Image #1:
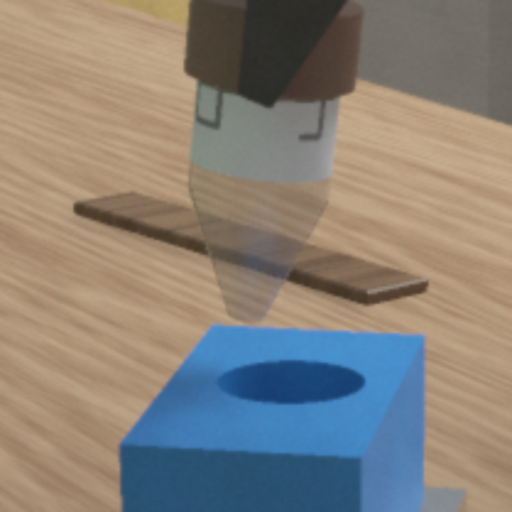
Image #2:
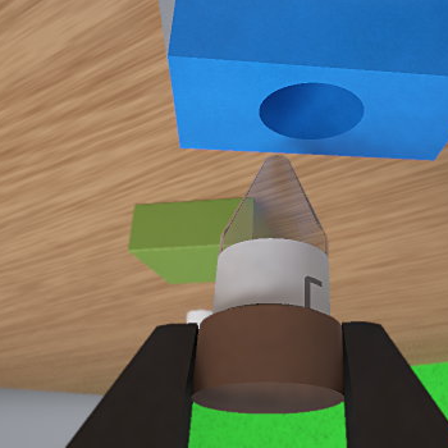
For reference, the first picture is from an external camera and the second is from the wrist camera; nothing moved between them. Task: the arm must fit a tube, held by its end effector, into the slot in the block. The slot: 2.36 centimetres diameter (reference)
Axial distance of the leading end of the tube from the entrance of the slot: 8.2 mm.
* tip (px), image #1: x=245, y=317
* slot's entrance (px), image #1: x=291, y=381
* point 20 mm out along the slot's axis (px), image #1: x=290, y=257
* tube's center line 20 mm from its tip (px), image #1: x=258, y=194
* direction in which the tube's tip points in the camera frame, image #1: [-0.12, 0.91, 0.39]
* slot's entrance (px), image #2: x=311, y=113
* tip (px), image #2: x=277, y=161
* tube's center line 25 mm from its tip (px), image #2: x=273, y=264
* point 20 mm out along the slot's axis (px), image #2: x=313, y=195
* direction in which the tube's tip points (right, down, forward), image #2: [-0.01, -0.81, 0.59]
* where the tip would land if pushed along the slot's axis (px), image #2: x=277, y=131
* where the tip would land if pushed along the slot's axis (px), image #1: x=246, y=366
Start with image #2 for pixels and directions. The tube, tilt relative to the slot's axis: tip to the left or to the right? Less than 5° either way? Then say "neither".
neither
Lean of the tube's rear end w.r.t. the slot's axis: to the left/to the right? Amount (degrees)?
1° left
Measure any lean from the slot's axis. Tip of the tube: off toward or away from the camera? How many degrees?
Away, 6°
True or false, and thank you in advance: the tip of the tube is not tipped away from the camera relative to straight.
False
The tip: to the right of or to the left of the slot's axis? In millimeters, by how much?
7.8 mm left
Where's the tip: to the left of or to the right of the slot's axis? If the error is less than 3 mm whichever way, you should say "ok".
left
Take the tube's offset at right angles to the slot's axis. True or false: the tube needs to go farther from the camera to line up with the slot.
False
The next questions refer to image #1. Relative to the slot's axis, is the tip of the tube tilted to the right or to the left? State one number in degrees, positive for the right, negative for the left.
-6
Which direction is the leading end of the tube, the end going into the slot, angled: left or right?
left
